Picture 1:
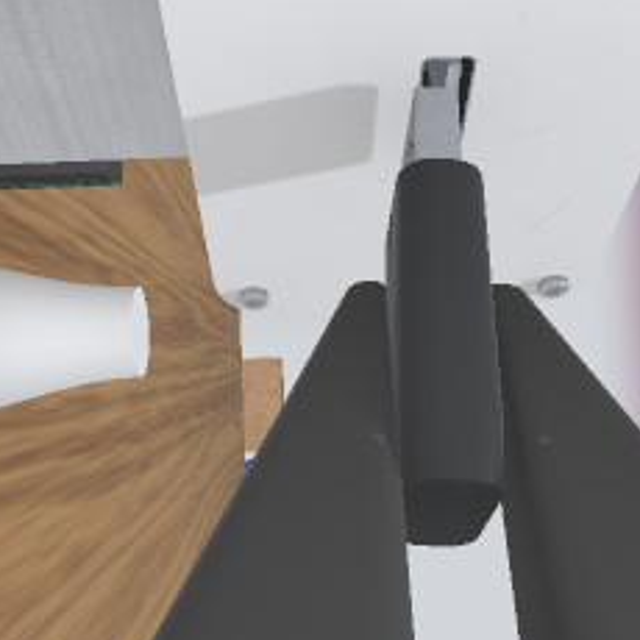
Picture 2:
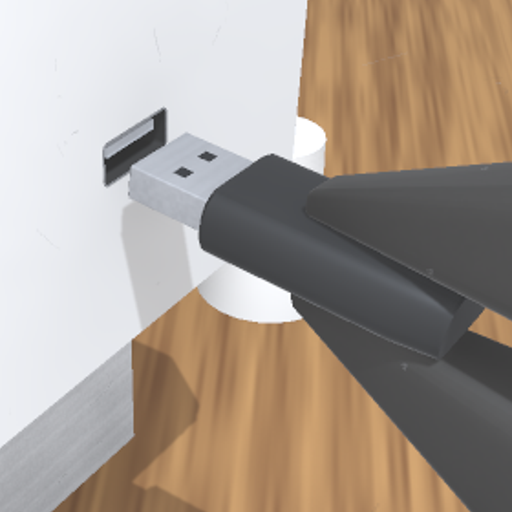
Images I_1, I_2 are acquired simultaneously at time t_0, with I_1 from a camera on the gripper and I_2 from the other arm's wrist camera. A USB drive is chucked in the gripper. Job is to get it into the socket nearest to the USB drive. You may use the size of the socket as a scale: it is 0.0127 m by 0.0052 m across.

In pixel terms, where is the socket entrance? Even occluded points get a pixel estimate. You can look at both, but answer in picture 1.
[442, 105]
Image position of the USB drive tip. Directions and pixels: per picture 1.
[428, 128]
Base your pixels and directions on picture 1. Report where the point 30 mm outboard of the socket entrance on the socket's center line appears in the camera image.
[485, 335]
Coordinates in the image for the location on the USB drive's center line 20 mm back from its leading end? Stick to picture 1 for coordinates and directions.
[433, 276]
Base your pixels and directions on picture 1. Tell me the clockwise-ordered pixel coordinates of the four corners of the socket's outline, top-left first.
[424, 60], [474, 58], [458, 145], [413, 146]
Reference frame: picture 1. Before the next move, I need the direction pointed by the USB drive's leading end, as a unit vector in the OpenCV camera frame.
[0.06, -0.83, 0.56]
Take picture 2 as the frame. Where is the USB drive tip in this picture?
[156, 164]
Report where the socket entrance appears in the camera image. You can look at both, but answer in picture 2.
[135, 146]
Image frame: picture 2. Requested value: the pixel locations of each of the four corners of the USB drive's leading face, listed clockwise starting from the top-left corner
[129, 165], [185, 130], [181, 162], [126, 198]
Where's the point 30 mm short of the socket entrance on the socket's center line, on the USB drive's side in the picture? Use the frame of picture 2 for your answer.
[346, 220]
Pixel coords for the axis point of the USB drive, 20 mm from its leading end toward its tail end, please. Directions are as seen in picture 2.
[291, 225]
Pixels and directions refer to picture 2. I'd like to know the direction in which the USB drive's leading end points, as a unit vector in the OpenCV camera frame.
[-0.80, -0.48, 0.36]
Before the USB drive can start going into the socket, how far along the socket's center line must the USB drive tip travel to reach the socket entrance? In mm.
2.7 mm
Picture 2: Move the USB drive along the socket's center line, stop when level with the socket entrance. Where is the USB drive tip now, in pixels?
[139, 157]
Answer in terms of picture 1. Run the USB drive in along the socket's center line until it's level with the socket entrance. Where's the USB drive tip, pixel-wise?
[425, 110]
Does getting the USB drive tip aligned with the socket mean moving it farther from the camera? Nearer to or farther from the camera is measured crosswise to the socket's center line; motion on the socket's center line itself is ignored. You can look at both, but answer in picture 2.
no
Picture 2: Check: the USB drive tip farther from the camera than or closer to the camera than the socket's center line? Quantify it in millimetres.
1.7 mm farther
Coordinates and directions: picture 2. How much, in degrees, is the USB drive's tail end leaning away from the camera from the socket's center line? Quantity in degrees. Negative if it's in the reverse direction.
3
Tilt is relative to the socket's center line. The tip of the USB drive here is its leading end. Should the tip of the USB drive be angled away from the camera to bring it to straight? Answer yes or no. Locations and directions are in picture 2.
yes
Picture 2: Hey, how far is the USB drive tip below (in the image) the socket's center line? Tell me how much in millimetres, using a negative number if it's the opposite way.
1.1
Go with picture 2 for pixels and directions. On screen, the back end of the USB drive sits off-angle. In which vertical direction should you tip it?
Up
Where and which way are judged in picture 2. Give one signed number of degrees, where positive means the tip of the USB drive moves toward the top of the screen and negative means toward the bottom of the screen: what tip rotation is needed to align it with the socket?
-4
